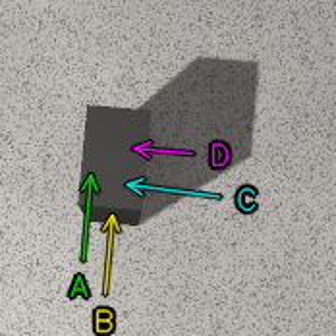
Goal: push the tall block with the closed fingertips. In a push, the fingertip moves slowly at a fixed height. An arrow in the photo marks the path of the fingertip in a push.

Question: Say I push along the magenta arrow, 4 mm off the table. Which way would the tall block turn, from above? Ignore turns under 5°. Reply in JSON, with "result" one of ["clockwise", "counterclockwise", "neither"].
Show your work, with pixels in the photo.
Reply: The push goes from (193, 153) to (134, 148).
In the photo, it goes mostly left.
The center of mass is at (115, 173). Projected to the push's height, it's at (116, 184).
The push's line passes above the center of mass.
Pushing left, above the center of mass, turns it counterclockwise.
Answer: {"result": "counterclockwise"}
